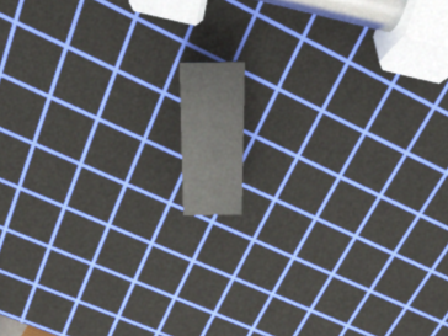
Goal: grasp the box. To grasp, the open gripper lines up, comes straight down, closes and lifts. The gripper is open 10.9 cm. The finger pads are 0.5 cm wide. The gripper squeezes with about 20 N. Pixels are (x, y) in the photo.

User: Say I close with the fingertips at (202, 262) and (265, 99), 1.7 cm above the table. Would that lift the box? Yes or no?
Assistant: No
